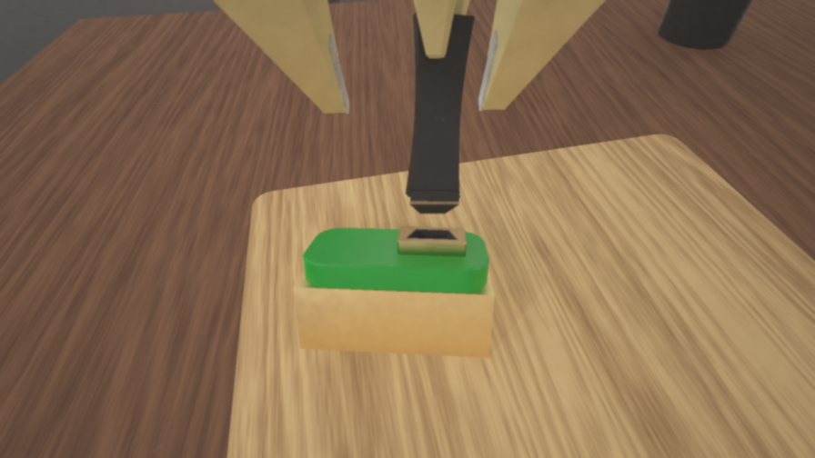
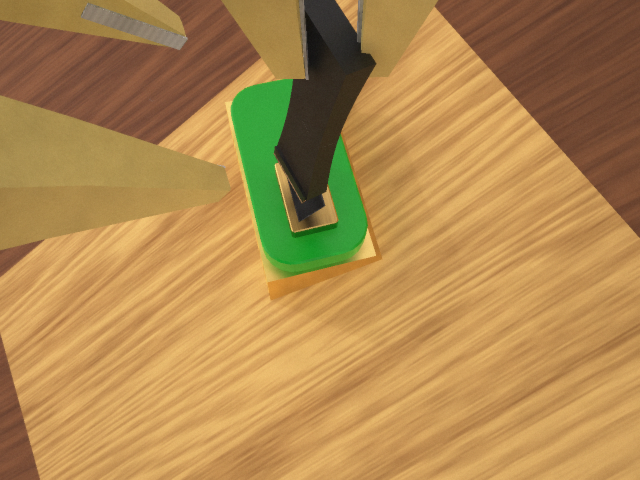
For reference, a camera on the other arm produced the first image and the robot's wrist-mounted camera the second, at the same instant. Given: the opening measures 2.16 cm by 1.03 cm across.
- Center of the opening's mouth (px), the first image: (431, 234)
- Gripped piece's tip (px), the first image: (431, 212)
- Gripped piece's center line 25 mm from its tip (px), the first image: (434, 153)
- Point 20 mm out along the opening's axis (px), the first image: (433, 190)
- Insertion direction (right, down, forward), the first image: [0.00, 0.93, 0.38]
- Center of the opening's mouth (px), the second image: (305, 191)
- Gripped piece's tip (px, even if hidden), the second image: (298, 178)
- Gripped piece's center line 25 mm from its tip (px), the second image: (307, 144)
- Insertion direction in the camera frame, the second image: [-0.04, 0.34, 0.94]
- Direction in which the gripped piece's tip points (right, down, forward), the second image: [-0.15, 0.33, 0.93]
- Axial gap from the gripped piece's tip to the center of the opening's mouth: 11.2 mm
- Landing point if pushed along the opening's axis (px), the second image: (299, 191)
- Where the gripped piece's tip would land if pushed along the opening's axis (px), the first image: (430, 236)

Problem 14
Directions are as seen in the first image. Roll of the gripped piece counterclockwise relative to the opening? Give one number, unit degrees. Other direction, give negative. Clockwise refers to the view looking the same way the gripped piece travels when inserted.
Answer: 14

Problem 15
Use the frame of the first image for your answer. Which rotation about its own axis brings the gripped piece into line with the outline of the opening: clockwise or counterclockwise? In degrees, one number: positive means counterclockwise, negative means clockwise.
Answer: -14

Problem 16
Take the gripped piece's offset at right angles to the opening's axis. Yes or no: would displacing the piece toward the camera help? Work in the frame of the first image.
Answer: No

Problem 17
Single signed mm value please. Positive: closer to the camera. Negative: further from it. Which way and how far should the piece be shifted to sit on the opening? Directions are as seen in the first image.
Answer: -2.6

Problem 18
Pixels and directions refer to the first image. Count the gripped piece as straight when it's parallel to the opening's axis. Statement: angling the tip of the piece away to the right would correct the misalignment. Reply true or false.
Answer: true

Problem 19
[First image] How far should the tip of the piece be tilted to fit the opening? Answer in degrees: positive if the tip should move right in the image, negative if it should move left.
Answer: +2°

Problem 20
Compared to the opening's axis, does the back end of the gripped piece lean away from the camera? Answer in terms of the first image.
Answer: Yes

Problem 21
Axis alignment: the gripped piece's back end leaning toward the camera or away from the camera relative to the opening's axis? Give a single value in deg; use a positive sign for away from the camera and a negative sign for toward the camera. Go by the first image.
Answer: 7

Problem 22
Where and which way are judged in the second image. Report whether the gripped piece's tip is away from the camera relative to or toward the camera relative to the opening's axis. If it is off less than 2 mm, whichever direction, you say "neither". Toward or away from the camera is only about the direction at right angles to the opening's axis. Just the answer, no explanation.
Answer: neither
